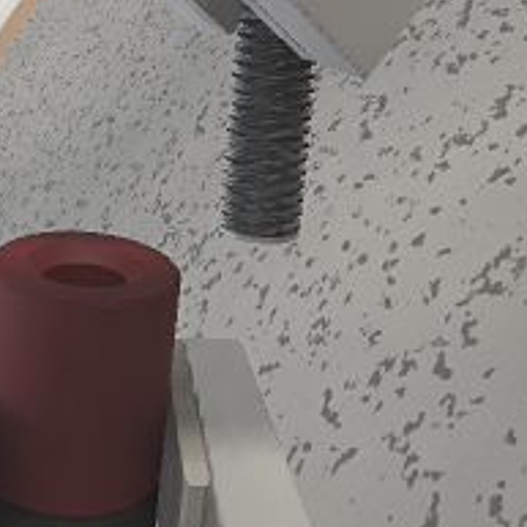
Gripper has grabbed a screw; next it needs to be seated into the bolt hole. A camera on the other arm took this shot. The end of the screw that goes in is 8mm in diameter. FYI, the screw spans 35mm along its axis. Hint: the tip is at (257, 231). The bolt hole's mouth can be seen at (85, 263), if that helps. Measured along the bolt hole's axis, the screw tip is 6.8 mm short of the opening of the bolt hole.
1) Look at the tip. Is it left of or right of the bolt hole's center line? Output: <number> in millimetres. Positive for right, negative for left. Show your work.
Tip at (257, 231), bolt hole at (85, 263)
Gap along the axis ≈ 6.8 mm
Pushed straight in, it lands at (249, 300)
Its miss has a component of 166.8 px right
Scale that way ≈ 10.31 px/mm
Offset = 166.8 / 10.31 = 16.2 mm
=> 16.2
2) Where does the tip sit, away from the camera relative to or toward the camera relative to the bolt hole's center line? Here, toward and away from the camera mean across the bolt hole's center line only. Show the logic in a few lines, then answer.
Tip at (257, 231), bolt hole at (85, 263)
Gap along the axis ≈ 6.8 mm
Pushed straight in, it lands at (249, 300)
Its miss has a component of 17.4 px toward the camera
Scale that way ≈ 3.95 px/mm
Offset = 17.4 / 3.95 = 4.4 mm
=> Toward
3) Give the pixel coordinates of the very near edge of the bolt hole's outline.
(80, 279)
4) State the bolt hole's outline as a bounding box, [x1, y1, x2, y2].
[43, 247, 128, 280]
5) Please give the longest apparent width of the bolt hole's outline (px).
85 px
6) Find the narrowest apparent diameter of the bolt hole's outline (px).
32 px
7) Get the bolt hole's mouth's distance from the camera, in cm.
10.5 cm
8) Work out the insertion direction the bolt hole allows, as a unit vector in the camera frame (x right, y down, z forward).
[-0.09, 0.98, 0.16]
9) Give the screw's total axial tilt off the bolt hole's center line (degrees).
2°
